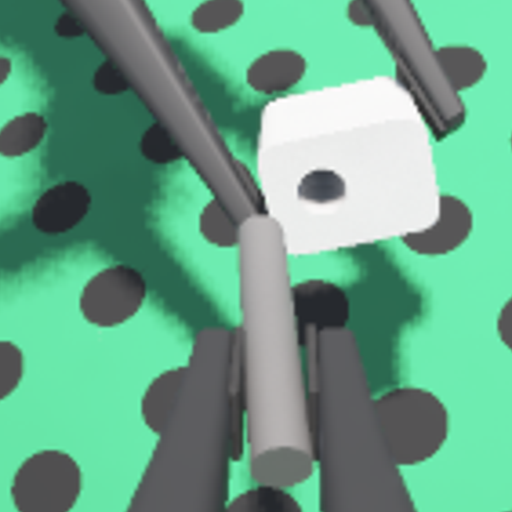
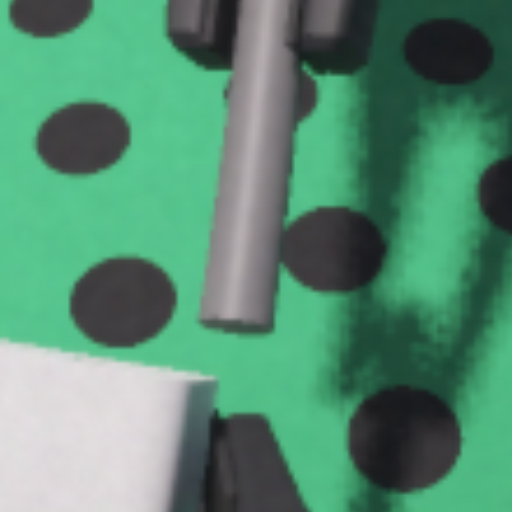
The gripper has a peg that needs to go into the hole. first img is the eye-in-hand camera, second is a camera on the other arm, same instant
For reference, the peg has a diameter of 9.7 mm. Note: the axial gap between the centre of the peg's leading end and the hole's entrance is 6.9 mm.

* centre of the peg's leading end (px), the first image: [260, 234]
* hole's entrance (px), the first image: [322, 192]
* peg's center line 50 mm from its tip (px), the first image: [276, 410]
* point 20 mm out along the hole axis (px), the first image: [325, 232]
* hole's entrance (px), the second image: [114, 364]
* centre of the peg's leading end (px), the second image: [235, 327]
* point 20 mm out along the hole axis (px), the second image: [139, 208]
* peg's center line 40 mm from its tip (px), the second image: [270, 40]
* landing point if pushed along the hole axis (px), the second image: [227, 381]
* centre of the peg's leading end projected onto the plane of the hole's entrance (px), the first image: [261, 220]

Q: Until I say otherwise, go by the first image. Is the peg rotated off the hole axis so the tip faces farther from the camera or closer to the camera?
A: closer

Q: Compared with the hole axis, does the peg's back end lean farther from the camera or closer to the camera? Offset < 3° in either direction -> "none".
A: farther

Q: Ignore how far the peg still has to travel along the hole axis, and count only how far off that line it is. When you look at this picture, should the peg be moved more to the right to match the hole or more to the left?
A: right

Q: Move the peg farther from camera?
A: No

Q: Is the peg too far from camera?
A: Yes

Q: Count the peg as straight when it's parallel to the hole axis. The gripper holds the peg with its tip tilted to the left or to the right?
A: The tip is tilted to the left.

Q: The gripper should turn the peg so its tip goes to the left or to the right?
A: So the tip goes to the right.
